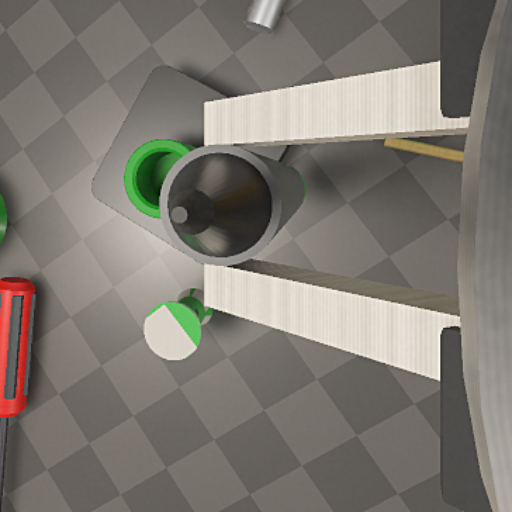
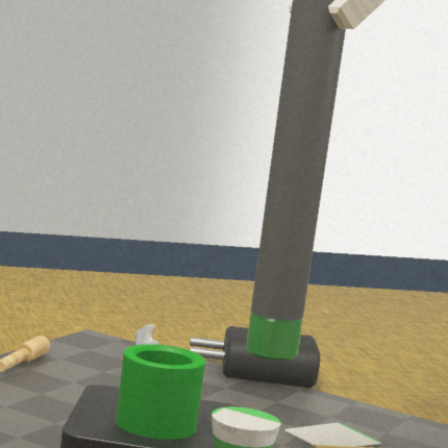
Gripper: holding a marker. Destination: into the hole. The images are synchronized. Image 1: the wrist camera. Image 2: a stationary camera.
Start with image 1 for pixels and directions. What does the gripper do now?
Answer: Shift the marker 0.041 m to the left and 0.004 m toward the top of the picture. Then slide it straight in.
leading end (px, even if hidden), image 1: (277, 190)
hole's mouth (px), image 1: (161, 178)
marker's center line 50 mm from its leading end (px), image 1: (263, 193)
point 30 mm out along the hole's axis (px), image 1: (139, 179)
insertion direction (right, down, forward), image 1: [0.31, 0.00, 0.95]
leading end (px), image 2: (271, 353)
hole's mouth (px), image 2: (164, 355)
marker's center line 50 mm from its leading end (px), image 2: (290, 216)
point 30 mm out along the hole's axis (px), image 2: (175, 272)
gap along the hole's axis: 0.002 m
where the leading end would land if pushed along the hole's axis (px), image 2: (270, 357)
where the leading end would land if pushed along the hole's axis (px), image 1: (277, 190)
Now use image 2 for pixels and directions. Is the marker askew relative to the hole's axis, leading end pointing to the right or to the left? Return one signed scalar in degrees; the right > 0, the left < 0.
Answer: 1
